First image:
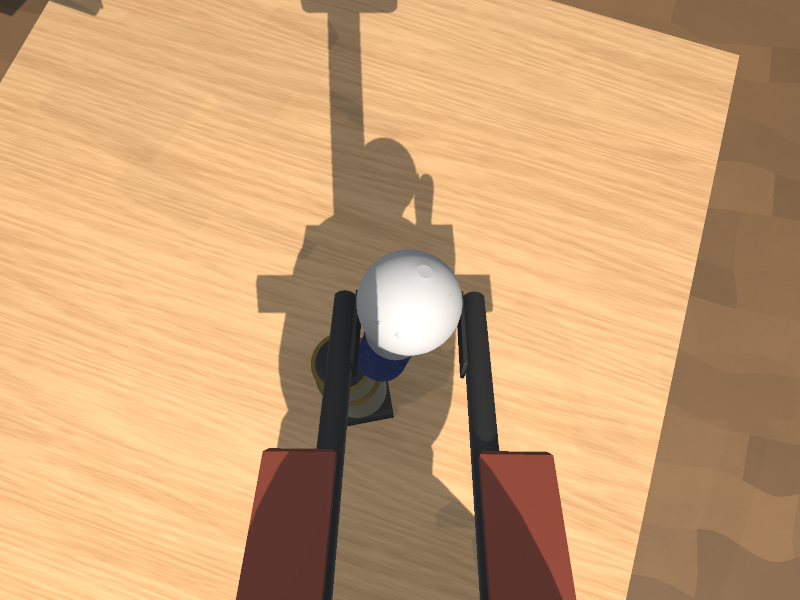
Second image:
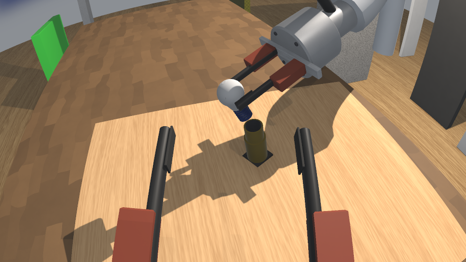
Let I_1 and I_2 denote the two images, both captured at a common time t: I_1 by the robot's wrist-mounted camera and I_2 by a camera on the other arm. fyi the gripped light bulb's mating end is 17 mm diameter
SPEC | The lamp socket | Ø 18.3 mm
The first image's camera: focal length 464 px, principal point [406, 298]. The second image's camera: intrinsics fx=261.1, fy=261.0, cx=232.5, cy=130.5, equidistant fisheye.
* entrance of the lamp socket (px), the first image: [341, 361]
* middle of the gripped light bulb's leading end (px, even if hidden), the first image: [380, 359]
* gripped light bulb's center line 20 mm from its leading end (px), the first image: [395, 330]
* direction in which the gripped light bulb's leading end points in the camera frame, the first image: [-0.27, 0.54, 0.80]
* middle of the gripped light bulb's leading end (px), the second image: [245, 116]
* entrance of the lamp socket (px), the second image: [253, 125]
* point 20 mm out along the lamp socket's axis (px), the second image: [251, 112]
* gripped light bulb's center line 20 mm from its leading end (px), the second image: [237, 103]
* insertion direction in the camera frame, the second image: [0.15, 0.67, 0.73]
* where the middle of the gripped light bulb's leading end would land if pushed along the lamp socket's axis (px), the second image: [246, 119]
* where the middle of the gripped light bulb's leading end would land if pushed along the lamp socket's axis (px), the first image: [381, 362]
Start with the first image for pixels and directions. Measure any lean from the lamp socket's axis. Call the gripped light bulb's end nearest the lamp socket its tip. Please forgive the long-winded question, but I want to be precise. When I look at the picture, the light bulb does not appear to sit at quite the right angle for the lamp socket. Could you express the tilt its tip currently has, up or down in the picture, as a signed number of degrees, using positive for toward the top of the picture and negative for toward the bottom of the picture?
-13°
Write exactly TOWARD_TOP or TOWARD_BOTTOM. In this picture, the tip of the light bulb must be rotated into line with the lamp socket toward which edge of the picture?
TOWARD_TOP
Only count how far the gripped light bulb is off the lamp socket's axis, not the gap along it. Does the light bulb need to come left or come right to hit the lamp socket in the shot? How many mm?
Left, 13.4 mm
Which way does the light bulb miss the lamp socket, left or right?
right
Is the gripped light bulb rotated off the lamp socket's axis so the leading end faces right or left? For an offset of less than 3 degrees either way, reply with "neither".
left
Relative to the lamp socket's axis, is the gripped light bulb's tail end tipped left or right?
right
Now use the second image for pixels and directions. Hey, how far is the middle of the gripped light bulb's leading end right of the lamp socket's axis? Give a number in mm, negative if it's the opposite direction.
-6.4
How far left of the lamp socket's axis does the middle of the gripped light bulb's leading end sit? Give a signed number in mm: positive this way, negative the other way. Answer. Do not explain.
6.4
